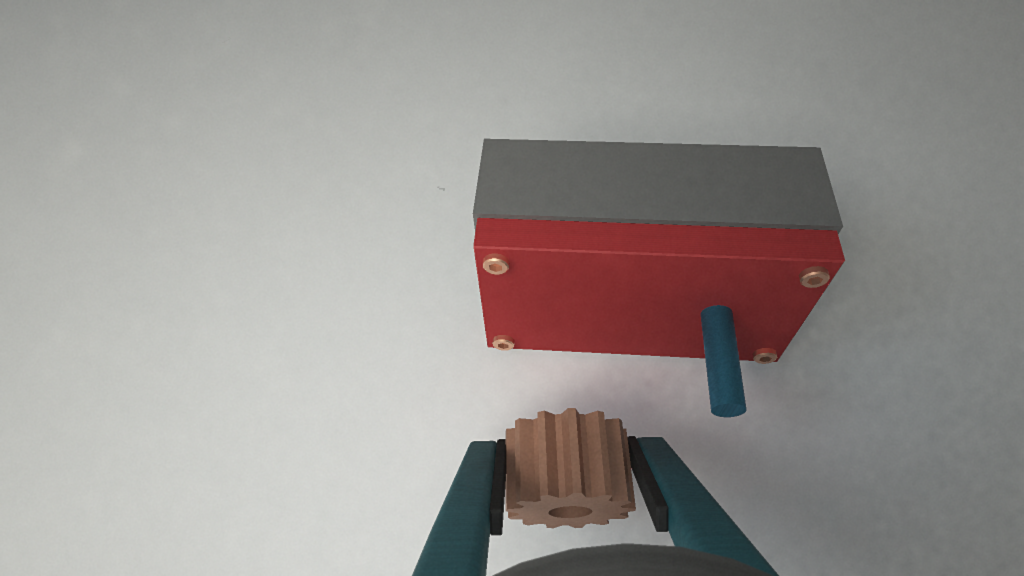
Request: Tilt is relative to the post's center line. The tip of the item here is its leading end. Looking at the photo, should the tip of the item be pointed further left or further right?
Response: It should be pointed further right.
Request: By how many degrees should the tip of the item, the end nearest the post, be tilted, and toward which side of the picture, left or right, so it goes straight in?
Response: 5° to the right
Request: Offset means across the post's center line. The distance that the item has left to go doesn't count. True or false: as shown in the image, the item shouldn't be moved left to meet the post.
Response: True
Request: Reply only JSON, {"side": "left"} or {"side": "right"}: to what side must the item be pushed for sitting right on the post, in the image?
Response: {"side": "right"}
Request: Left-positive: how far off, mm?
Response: 40.6 mm
